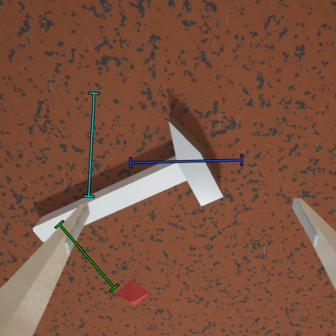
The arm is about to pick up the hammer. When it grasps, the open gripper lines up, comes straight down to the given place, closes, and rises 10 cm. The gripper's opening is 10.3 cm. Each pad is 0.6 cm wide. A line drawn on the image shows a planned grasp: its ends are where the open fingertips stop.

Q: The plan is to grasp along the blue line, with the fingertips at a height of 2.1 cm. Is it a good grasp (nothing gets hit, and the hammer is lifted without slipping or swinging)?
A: Yes.
